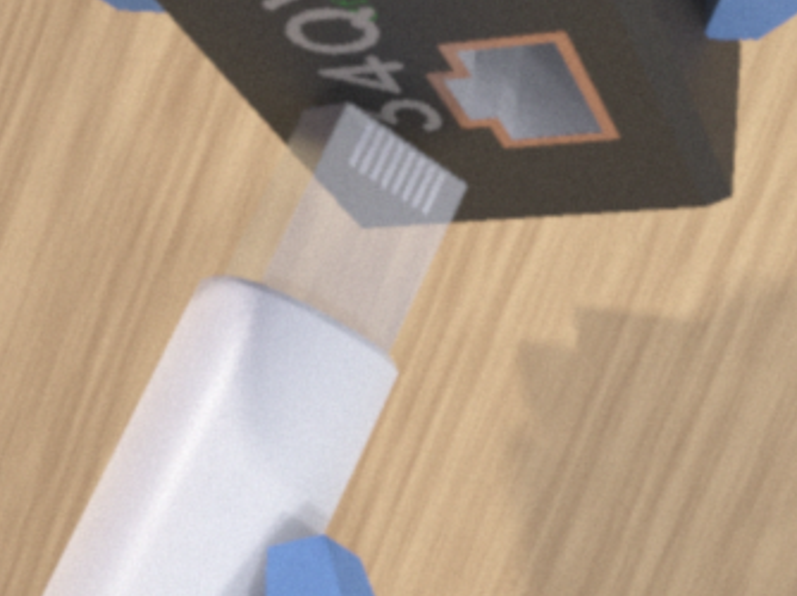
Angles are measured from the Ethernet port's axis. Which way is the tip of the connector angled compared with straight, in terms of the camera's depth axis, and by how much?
Toward the camera, 9°
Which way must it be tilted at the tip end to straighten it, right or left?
left
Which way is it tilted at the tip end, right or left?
right
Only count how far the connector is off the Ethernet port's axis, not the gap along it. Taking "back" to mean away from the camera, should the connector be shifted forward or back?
forward
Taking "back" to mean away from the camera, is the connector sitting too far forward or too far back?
too far back
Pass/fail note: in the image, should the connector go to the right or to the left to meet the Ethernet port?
To the right
